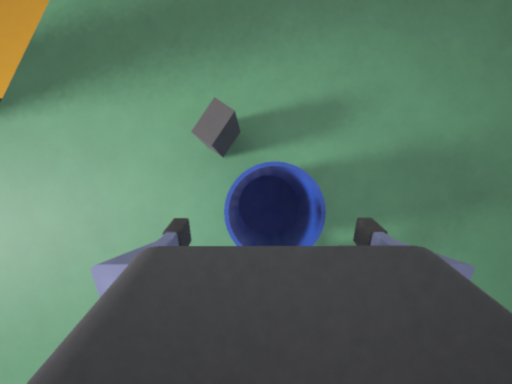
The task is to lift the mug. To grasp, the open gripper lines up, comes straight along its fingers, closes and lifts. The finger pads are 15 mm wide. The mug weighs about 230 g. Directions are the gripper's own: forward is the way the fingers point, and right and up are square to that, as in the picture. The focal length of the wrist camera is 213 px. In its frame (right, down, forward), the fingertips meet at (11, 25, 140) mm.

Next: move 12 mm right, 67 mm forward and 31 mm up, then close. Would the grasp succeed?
No.

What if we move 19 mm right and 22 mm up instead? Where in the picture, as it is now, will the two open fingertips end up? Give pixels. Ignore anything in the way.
(217, 198) and (390, 197)

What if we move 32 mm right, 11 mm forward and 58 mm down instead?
(242, 286) and (378, 286)

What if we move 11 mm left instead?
(173, 229) and (337, 229)

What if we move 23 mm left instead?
(155, 230) and (319, 229)

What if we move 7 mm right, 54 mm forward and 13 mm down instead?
(216, 212) and (334, 211)

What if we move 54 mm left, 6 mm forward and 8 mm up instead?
(112, 215) and (272, 214)

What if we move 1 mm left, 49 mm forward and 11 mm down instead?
(206, 212) and (327, 212)

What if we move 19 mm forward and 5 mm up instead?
(197, 211) and (344, 210)
